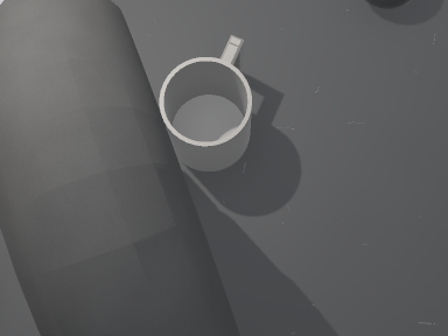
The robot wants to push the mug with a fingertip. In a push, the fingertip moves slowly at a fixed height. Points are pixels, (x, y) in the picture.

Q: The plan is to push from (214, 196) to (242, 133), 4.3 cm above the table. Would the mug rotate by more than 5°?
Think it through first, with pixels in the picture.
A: In the picture, it goes mostly up.
The center of mass is at (210, 112).
The push's line passes right of the center of mass.
Pushing up, right of the center of mass, turns it counterclockwise.
Answer: Yes.
